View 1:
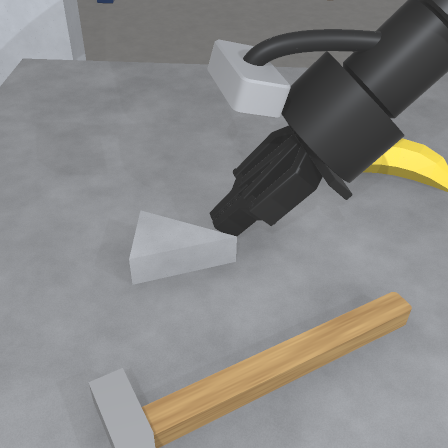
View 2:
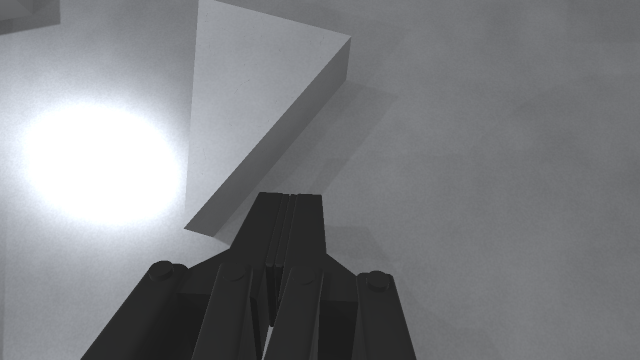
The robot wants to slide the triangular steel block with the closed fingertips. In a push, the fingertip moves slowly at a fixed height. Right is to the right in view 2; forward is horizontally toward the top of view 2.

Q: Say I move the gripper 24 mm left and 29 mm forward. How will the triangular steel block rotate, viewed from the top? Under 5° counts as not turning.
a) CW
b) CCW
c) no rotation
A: a
